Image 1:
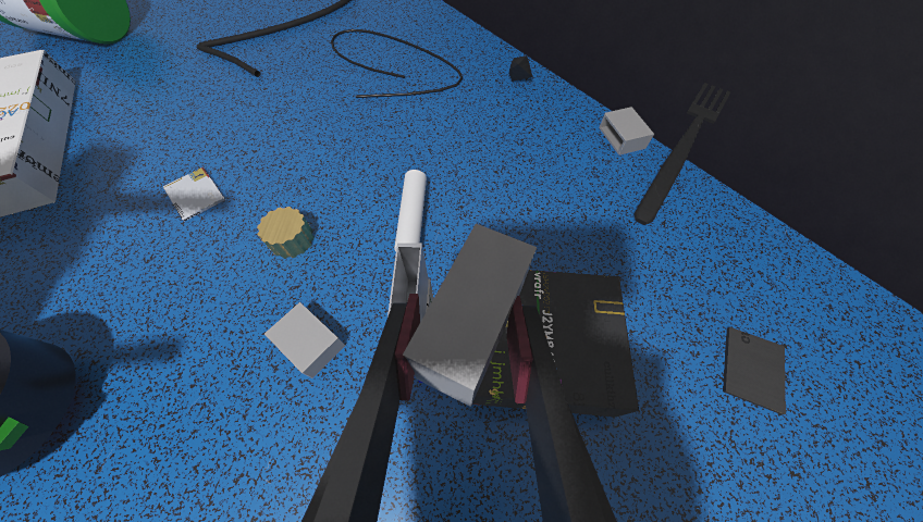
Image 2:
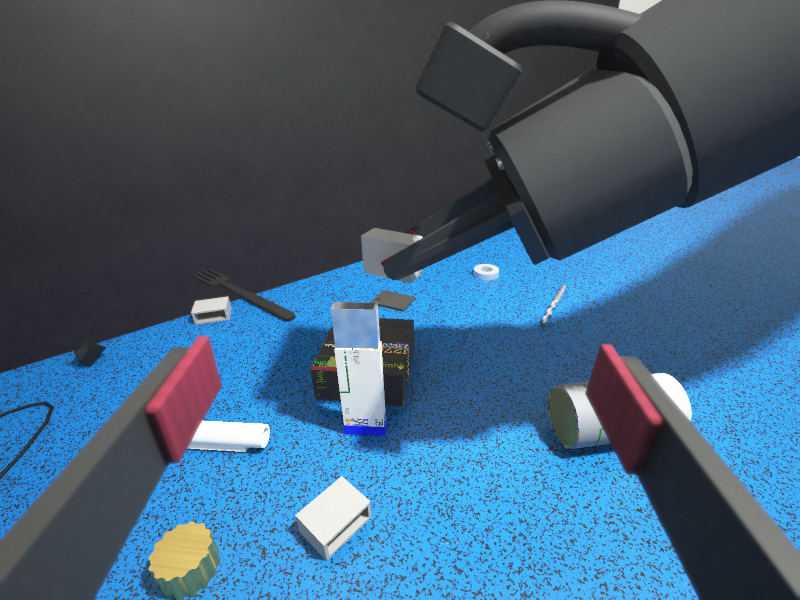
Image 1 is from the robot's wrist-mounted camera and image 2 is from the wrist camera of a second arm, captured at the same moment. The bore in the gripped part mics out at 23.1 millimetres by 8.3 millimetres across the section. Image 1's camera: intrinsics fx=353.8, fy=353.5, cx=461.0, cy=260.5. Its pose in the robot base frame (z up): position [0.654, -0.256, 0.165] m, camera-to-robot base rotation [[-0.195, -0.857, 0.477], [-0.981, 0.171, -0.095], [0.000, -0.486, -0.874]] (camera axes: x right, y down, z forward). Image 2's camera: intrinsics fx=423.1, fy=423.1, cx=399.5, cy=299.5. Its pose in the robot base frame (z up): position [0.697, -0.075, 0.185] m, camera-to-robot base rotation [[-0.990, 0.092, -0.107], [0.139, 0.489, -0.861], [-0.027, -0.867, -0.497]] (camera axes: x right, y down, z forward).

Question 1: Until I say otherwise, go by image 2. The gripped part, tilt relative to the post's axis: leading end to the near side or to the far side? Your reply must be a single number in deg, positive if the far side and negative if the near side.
0
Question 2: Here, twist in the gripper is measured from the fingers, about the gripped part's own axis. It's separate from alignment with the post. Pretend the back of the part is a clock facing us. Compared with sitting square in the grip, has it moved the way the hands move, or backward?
It has moved the way the hands move, 24°.
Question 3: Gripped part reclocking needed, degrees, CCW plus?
+24°
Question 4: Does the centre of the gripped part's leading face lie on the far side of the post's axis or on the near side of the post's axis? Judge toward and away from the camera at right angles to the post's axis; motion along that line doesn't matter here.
far side
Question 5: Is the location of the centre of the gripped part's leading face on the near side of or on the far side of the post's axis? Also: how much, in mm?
14.0 mm to the far side
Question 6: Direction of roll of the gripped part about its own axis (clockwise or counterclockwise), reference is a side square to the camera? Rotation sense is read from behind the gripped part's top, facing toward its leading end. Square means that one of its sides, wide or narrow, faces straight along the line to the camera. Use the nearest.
clockwise
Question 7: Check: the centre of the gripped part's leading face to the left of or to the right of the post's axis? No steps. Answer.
right
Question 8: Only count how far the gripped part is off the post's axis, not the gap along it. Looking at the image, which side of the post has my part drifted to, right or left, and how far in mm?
Right, 19.6 mm
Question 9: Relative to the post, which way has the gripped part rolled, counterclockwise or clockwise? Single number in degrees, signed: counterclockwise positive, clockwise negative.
-24
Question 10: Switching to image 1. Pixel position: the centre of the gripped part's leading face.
(471, 333)
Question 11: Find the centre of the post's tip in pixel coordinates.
(405, 278)
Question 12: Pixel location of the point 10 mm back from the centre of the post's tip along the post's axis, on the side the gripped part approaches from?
(399, 259)
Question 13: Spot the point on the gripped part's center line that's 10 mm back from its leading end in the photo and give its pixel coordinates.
(473, 317)
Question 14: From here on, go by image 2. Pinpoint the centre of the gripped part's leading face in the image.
(392, 273)
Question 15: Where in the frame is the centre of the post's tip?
(354, 305)
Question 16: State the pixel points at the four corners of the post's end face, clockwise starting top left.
(333, 301), (377, 302), (375, 309), (330, 309)
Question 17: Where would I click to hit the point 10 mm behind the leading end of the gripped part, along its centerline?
(392, 254)
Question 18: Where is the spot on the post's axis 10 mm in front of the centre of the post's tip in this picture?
(352, 287)
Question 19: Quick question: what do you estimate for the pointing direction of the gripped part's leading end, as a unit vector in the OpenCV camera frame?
[0.02, 0.87, 0.50]
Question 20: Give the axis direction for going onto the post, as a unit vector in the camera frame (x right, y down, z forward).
[0.03, 0.87, 0.50]
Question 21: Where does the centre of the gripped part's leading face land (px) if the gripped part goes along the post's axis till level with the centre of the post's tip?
(393, 289)
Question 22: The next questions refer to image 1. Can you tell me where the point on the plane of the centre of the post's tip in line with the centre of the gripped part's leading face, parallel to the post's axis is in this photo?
(470, 345)
